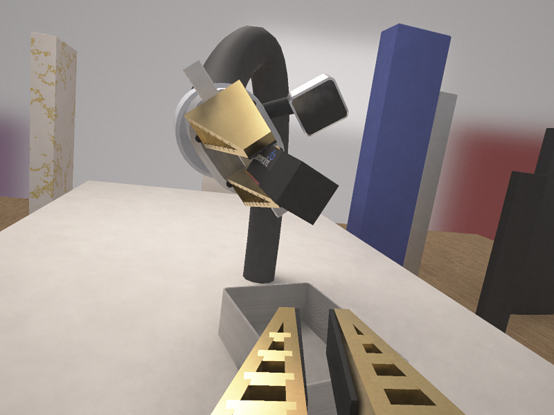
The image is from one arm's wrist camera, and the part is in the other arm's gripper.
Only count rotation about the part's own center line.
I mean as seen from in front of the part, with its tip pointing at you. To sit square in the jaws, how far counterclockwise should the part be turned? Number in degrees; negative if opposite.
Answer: -25
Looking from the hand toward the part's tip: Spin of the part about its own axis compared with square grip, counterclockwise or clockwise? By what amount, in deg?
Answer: 25 degrees clockwise
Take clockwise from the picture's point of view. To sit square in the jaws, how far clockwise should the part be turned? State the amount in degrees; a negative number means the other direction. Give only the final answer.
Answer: 25
